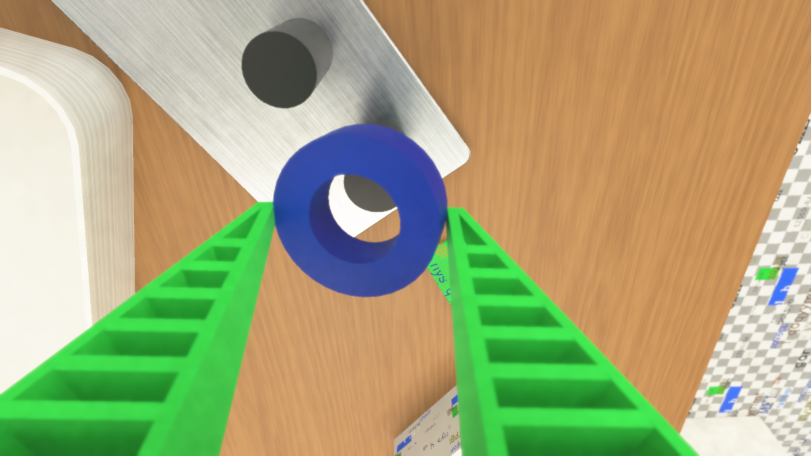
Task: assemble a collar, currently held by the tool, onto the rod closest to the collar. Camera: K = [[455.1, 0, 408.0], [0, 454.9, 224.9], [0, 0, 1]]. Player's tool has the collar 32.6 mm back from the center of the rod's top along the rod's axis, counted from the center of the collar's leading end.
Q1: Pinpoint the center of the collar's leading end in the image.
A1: [369, 202]
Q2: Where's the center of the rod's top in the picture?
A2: [376, 183]
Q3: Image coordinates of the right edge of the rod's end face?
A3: [408, 188]
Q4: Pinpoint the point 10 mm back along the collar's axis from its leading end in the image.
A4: [358, 215]
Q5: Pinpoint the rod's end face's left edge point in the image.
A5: [343, 178]
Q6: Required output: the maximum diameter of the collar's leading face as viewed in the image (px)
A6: 157 px
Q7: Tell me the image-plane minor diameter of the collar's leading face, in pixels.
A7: 142 px
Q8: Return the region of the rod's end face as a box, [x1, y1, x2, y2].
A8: [343, 152, 409, 212]
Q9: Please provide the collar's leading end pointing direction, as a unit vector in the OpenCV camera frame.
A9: [0.20, -0.36, 0.91]
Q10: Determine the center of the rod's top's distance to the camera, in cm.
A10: 15.9 cm
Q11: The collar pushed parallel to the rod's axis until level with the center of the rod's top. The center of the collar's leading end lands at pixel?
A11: [376, 158]
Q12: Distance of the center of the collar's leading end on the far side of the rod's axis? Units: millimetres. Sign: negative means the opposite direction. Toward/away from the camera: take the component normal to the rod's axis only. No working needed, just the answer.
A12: -9.5
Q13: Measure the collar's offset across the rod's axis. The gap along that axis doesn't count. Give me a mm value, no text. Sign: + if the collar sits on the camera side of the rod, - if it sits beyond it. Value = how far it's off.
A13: 9.5
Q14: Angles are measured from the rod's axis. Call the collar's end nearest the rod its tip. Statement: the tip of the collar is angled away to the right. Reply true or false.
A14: true
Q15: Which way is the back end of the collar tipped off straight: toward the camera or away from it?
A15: The back end is tipped toward the camera.
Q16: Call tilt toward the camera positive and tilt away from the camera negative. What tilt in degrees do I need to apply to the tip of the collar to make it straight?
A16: +7°
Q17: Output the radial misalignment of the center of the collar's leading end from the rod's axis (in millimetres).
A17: 9.5 mm
